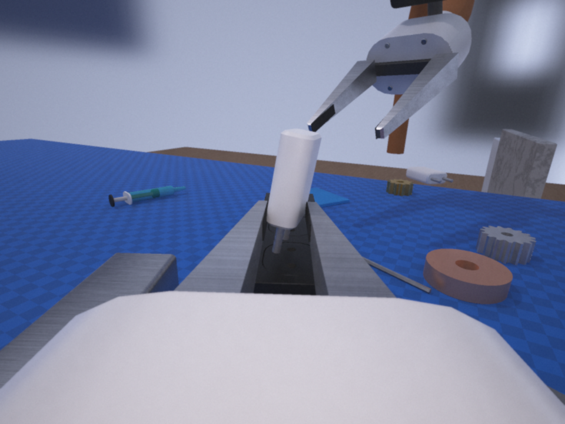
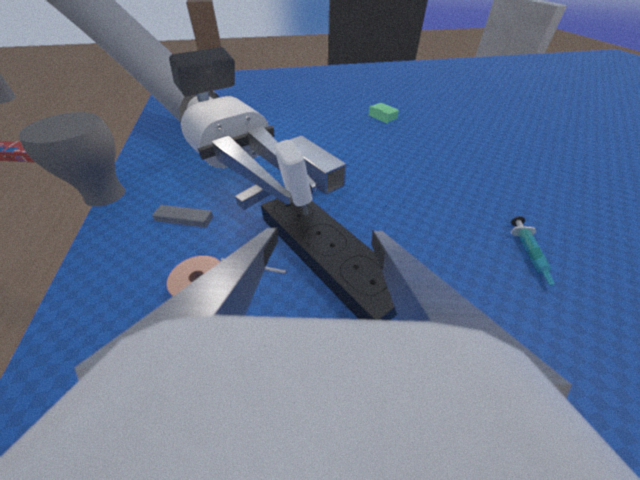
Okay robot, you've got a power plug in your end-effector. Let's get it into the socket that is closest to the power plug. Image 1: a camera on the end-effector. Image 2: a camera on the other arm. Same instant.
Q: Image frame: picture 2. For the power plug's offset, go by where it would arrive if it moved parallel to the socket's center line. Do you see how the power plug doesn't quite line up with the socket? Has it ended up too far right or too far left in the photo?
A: It's ended up too far right.

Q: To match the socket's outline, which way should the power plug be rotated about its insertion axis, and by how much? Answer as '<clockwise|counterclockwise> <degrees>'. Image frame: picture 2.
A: counterclockwise 14

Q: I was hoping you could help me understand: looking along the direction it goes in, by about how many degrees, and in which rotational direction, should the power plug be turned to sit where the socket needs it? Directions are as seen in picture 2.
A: 14° counterclockwise

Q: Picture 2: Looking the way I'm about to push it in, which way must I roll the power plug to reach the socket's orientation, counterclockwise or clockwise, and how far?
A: Counterclockwise, 14°.

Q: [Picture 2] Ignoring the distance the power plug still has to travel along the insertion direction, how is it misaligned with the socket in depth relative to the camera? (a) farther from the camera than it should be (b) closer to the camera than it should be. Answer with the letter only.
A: b

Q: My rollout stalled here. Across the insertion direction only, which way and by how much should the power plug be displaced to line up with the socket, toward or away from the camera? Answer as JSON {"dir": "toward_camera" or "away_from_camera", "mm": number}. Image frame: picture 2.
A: {"dir": "away_from_camera", "mm": 1.4}

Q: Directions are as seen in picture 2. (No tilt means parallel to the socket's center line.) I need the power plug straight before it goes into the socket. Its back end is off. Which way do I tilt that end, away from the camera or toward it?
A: Away from the camera.

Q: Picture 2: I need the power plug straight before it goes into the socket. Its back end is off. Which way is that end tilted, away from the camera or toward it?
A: Toward the camera.

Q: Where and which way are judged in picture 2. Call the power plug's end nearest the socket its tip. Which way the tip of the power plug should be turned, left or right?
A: It should be turned to the left.

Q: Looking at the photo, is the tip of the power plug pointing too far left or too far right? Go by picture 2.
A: It's pointing too far right.

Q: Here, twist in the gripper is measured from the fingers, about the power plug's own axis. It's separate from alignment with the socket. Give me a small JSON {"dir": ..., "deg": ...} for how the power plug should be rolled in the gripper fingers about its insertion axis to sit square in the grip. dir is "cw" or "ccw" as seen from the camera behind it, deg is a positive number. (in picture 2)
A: {"dir": "ccw", "deg": 14}

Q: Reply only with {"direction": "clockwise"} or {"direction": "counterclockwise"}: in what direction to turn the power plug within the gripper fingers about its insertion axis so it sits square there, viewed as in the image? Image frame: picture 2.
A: {"direction": "counterclockwise"}
